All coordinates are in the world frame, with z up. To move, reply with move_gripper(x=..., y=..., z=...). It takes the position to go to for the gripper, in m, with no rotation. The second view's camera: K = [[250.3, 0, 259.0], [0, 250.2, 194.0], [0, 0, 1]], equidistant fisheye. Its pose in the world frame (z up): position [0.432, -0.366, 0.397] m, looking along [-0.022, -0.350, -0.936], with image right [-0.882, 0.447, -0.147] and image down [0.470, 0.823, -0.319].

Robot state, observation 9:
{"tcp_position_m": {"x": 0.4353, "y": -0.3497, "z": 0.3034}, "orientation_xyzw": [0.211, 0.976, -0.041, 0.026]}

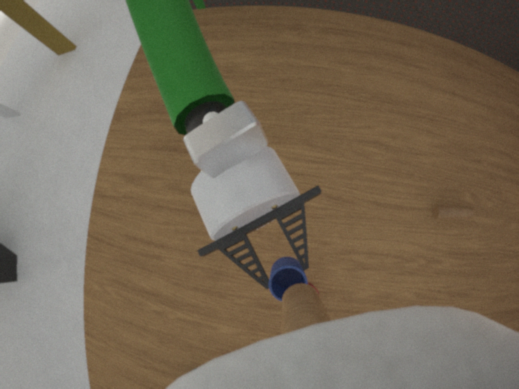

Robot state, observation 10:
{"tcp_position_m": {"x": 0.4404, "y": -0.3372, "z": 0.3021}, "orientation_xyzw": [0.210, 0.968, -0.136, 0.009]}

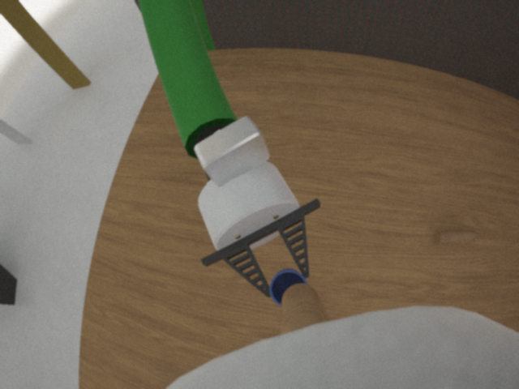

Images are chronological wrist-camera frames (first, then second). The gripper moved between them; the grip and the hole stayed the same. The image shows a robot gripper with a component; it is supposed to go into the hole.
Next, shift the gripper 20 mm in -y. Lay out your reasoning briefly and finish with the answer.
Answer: Now at {"x": 0.4404, "y": -0.3372, "z": 0.3021}
Move by {"x": 0.0000, "y": -0.0200, "z": 0.0000}
x: 0.4404 + 0.0000 = 0.4404
y: -0.3372 - 0.0200 = -0.3572
z: 0.3021 + 0.0000 = 0.3021
Answer: move_gripper(x=0.4404, y=-0.3572, z=0.3021)
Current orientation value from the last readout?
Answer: [0.210, 0.968, -0.136, 0.009]
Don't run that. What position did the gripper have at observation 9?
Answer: {"x": 0.4353, "y": -0.3497, "z": 0.3034}
